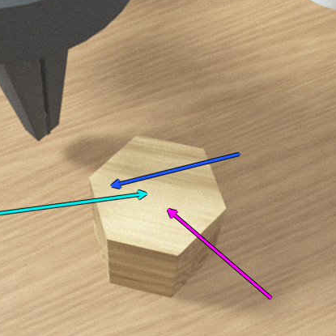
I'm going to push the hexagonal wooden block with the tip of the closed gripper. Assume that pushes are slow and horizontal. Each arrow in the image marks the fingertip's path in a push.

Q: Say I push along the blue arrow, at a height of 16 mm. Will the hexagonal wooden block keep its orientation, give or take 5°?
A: No.
